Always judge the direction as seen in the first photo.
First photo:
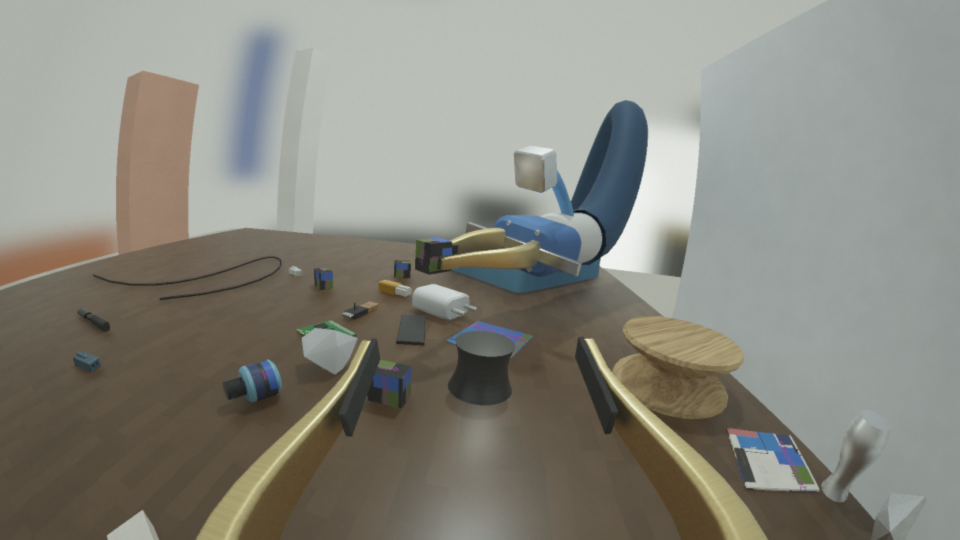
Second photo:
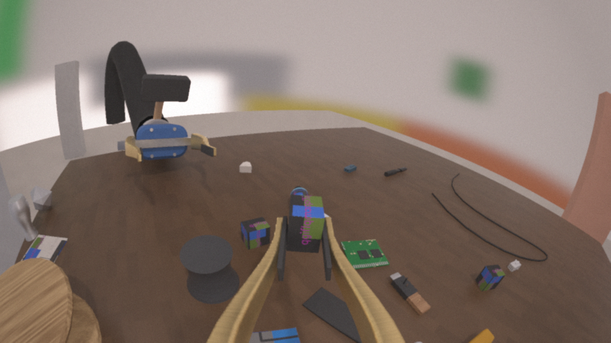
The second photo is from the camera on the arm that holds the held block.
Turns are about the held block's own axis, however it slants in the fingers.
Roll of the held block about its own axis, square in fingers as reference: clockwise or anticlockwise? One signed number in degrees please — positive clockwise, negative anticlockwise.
-6
